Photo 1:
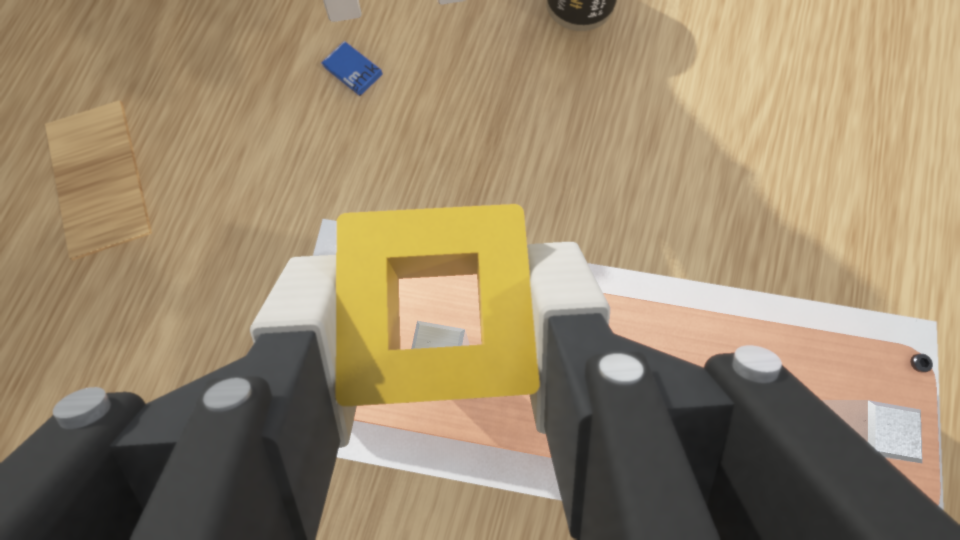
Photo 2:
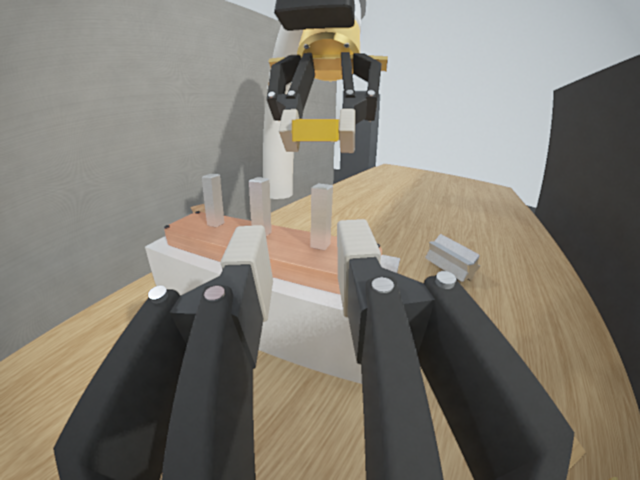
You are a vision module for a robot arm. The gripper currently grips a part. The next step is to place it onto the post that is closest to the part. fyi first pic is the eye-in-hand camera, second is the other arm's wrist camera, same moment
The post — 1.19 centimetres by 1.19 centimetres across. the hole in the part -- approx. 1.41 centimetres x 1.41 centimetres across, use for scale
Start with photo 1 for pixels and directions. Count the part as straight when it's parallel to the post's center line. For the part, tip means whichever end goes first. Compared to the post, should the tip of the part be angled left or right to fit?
Right.
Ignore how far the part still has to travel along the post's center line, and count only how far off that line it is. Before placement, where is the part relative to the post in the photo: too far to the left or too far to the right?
It's too far to the right.
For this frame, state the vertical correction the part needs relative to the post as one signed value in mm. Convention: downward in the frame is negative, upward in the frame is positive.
-2.8 mm
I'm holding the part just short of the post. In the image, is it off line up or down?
up
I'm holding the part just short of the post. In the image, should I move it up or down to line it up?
down
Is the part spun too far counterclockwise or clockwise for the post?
Counterclockwise
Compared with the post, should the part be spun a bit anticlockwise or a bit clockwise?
clockwise
